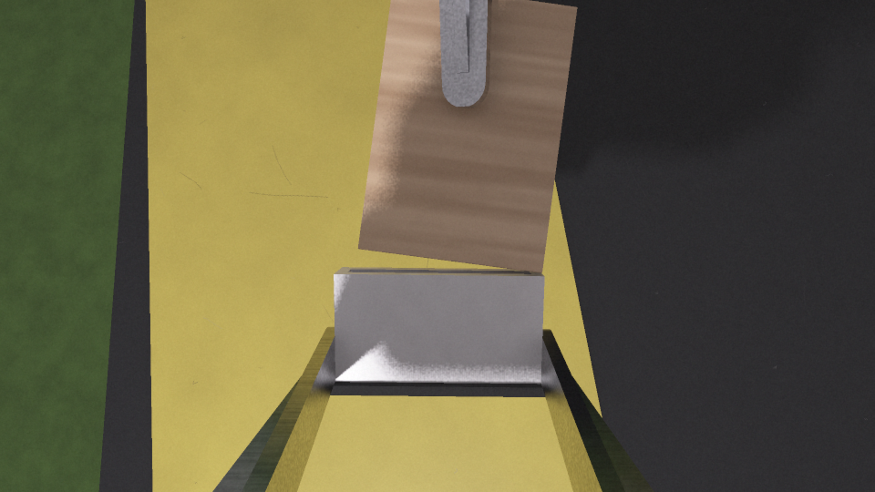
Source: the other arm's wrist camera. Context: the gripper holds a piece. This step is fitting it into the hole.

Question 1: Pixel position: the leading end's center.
(450, 260)

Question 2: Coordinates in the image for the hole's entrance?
(439, 271)

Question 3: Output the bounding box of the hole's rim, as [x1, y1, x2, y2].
[347, 269, 531, 274]

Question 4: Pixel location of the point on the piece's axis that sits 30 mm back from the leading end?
(465, 146)

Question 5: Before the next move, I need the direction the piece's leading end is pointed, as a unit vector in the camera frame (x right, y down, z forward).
[-0.13, 0.99, 0.00]

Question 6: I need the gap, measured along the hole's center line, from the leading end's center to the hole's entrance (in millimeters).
3.2 mm

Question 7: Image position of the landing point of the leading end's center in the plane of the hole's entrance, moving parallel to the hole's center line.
(450, 273)

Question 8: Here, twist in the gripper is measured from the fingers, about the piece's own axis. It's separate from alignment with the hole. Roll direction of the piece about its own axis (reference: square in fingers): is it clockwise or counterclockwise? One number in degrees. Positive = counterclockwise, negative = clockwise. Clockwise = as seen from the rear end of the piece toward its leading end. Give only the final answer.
22

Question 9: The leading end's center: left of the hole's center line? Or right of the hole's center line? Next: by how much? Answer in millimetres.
Right, 2.8 mm

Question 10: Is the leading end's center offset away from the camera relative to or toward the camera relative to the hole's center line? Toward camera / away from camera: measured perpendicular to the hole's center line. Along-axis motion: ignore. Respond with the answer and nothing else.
Toward

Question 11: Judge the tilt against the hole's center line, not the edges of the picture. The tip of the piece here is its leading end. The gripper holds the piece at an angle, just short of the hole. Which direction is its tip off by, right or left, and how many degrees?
Left, 7 degrees

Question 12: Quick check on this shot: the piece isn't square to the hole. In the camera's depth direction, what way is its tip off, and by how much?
Toward the camera, 7°

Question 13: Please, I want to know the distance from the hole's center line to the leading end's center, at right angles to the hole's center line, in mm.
3.5 mm
